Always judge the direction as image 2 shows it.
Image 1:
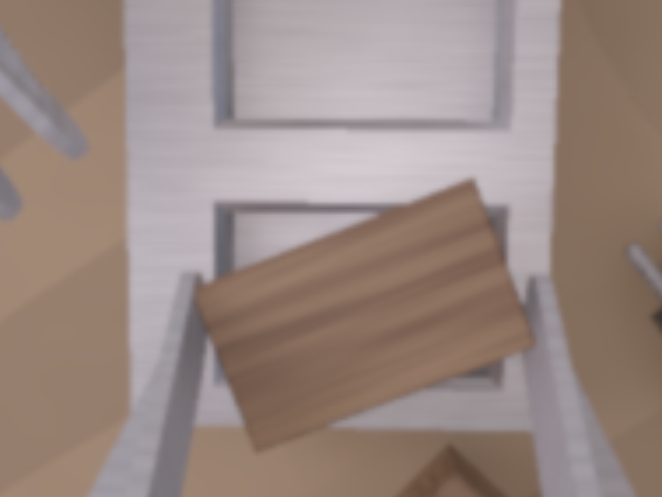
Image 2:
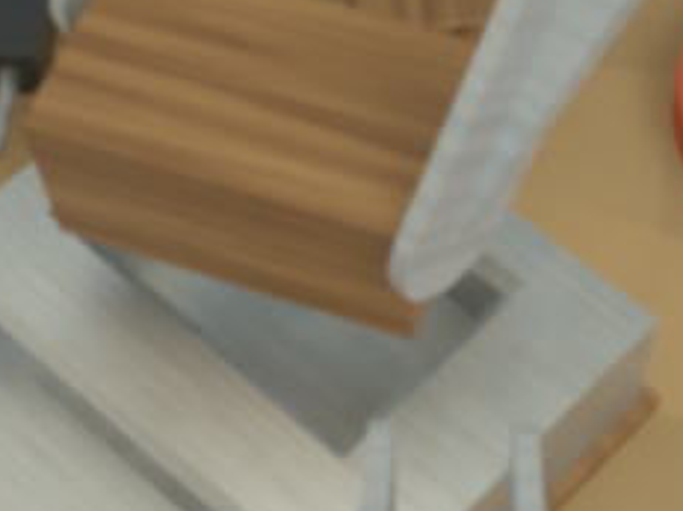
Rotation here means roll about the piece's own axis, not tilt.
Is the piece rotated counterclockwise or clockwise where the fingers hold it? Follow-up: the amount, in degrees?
counterclockwise, 22 degrees

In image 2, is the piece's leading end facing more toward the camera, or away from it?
away
